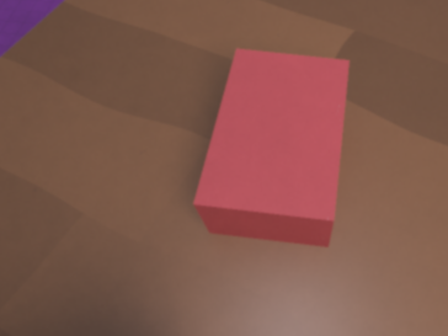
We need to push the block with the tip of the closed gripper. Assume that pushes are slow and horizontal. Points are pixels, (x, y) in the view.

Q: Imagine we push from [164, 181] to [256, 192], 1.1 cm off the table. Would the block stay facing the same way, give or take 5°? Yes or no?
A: No
